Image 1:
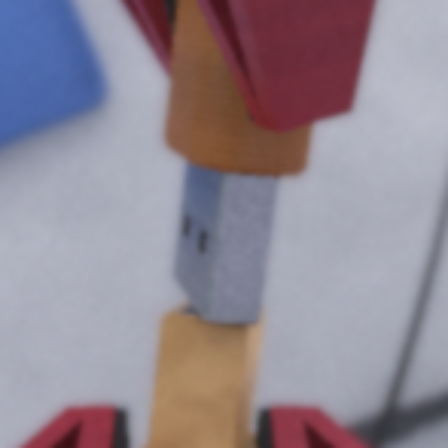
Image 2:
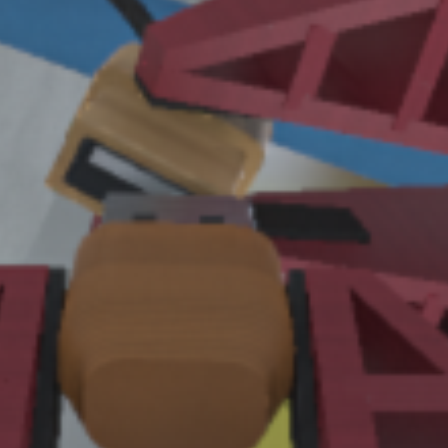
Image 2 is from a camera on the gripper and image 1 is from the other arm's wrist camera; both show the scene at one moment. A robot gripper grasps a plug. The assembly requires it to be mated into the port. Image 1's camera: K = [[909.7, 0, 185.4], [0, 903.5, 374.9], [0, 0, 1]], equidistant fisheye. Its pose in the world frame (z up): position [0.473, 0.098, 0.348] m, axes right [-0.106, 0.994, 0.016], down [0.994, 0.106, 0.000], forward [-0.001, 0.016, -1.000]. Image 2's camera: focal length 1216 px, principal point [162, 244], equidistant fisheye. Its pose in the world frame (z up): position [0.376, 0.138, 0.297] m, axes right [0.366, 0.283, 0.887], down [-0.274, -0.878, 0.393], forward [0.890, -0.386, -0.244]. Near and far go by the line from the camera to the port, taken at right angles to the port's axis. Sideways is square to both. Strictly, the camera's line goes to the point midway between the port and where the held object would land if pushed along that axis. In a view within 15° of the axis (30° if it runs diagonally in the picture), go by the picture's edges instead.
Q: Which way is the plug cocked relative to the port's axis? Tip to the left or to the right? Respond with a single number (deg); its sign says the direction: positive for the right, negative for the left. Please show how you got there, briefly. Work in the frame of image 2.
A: Tip at [177, 218]
30 mm back along its center line: [175, 402]
If it were straight, that would be at [100, 383]
The difference has a component of 75.2 px to the right
At about 16.42 px/mm, that's 75.2 / 16.42 = 4.6 mm
Its tail end leans asin(4.6 / 30) = 9° that way, so its tip points to the left
=> -9
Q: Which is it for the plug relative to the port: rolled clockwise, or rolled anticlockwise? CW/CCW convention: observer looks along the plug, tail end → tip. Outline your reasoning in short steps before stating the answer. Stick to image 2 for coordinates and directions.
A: Across its tip, its midline runs from [105, 216] to [249, 221]
Matched to the port, that would run from [112, 188] to [240, 248]
So it's rolled about 25° anticlockwise
=> Anticlockwise
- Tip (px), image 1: [212, 301]
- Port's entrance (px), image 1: [217, 307]
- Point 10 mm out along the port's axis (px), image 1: [230, 194]
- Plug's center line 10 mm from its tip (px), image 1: [227, 184]
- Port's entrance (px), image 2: [136, 192]
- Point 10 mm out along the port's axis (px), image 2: [112, 233]
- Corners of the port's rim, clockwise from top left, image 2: [84, 133], [214, 203], [188, 250], [60, 181]
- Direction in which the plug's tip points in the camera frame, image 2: [0.01, -0.39, 0.92]
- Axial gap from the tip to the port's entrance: 1.0 mm
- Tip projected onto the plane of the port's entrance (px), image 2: [179, 214]
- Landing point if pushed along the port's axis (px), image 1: [211, 313]
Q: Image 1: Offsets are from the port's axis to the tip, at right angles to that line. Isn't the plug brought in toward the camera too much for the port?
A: Yes
